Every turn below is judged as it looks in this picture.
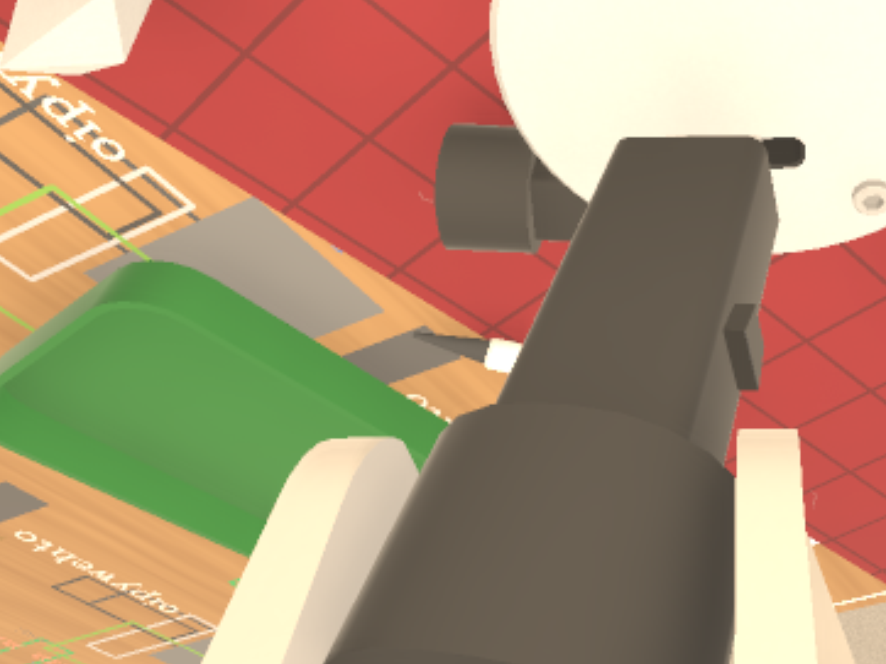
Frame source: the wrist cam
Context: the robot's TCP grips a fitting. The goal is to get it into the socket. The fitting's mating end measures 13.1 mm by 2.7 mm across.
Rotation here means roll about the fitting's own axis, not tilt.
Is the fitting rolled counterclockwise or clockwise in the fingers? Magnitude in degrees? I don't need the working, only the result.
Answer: 7° counterclockwise
